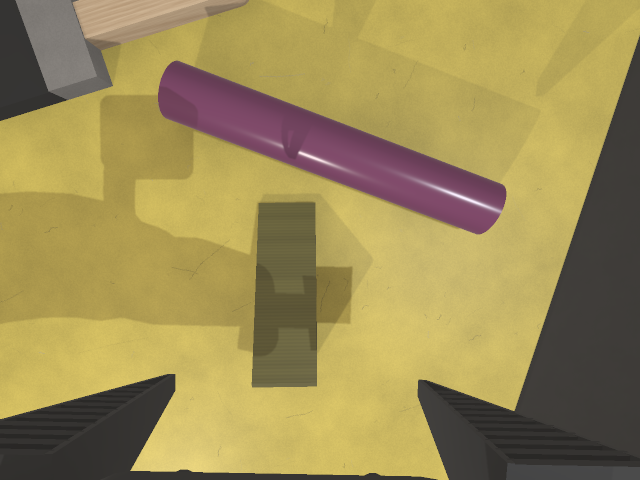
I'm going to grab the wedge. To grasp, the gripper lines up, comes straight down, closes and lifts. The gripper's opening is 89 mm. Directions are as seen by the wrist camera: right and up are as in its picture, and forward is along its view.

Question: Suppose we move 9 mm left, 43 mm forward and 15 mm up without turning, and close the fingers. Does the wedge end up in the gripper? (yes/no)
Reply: no

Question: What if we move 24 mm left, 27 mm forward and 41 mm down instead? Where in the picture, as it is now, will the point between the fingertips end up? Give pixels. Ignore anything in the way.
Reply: (247, 448)

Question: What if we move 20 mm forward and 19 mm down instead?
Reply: (300, 408)

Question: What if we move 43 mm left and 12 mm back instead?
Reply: (162, 401)

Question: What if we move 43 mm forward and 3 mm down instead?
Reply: (303, 352)

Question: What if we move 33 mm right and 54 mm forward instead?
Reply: (366, 339)

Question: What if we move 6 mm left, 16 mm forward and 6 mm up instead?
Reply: (286, 353)

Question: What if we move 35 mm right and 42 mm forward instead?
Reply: (373, 347)

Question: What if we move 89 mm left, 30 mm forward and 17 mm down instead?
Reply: (109, 391)
